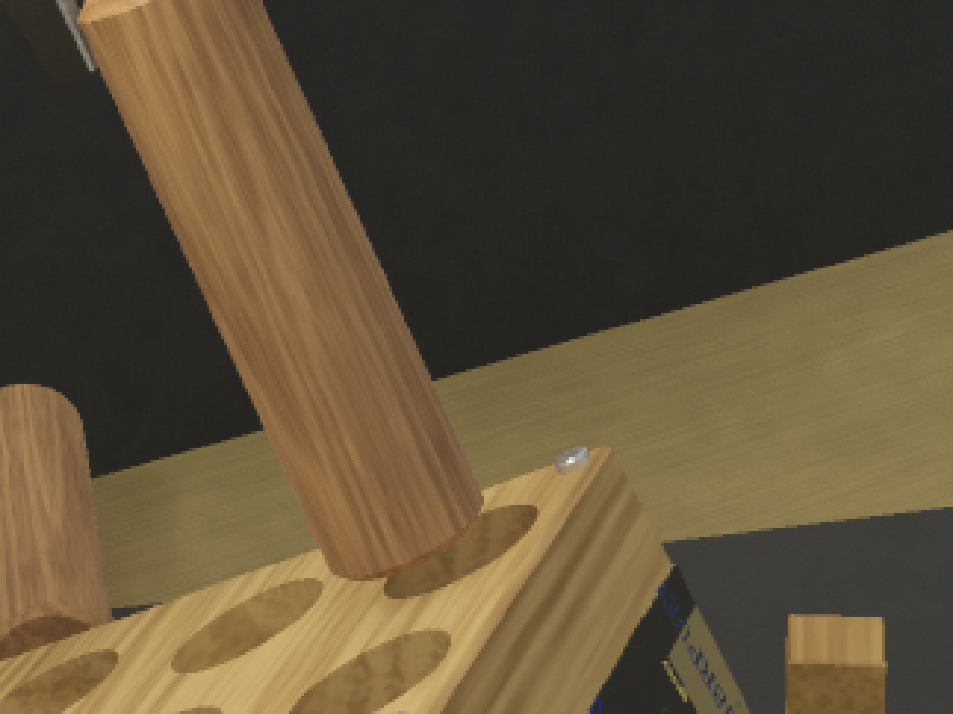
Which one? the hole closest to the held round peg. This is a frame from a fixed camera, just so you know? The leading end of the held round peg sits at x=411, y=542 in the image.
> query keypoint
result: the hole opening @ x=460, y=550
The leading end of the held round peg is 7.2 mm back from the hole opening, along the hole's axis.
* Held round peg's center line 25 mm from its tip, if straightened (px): x=346, y=415
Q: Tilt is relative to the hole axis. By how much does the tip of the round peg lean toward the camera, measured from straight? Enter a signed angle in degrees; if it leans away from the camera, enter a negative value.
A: -2.0°
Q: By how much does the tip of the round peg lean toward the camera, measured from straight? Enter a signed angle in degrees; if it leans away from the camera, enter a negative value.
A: -2.0°
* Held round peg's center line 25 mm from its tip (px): x=352, y=413
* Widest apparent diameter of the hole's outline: 174 px
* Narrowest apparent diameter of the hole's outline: 50 px
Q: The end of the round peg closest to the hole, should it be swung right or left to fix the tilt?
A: It should be swung right.
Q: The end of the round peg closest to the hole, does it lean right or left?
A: It leans left.
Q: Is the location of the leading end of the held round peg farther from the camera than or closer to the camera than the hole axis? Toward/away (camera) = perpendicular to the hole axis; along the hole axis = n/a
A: Closer
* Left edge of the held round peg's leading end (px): x=344, y=575
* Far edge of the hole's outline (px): x=448, y=529
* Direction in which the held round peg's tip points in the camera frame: [0.39, 0.91, 0.14]
